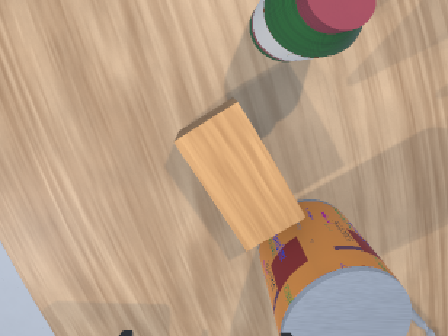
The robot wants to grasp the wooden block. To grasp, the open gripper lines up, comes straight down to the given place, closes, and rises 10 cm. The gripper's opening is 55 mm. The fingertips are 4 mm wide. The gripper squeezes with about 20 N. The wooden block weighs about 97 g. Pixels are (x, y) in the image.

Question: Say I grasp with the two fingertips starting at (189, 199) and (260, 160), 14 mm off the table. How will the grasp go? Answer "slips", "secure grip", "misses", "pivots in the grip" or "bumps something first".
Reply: bumps something first
